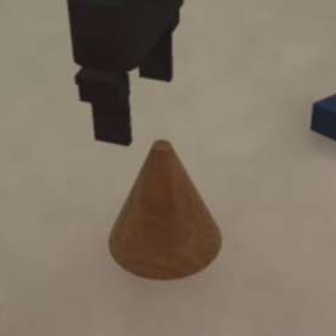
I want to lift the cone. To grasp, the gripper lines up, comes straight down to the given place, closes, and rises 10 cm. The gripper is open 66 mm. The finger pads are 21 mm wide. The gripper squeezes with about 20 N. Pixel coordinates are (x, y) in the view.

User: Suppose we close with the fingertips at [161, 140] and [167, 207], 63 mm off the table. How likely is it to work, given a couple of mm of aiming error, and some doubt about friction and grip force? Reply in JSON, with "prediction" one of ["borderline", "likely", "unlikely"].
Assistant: {"prediction": "likely"}
